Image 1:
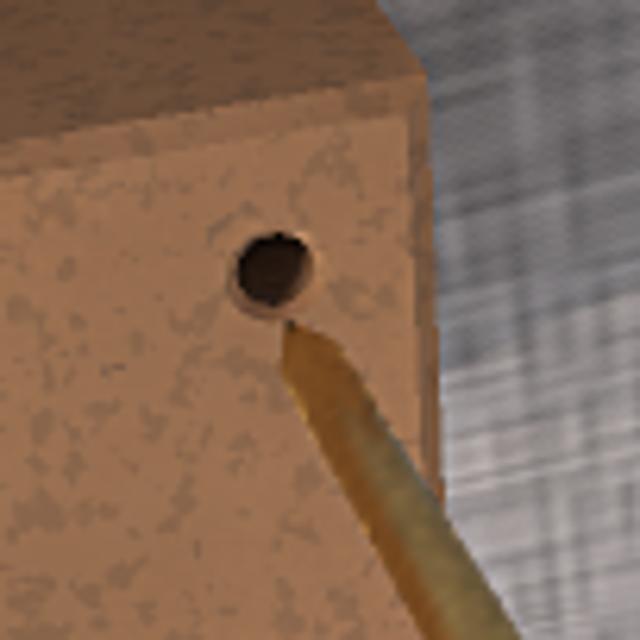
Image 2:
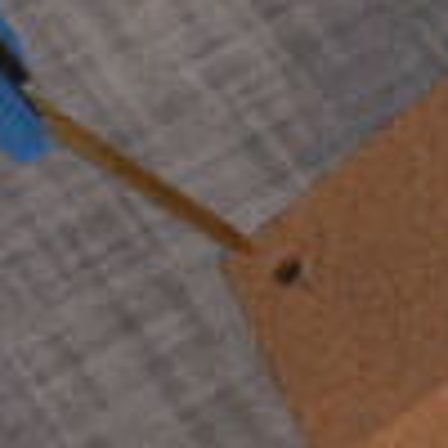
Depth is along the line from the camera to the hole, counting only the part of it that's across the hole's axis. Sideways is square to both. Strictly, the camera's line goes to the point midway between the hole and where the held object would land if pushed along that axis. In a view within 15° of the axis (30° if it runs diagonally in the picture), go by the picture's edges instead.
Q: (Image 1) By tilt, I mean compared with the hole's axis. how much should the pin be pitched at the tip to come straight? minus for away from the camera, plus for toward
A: -2.3°

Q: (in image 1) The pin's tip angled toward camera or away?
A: toward

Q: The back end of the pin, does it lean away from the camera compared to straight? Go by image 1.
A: Yes

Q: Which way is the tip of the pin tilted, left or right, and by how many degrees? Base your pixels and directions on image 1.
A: Left, 4.4 degrees

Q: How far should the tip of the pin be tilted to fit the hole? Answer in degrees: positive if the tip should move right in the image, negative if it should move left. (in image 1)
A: +4.4°
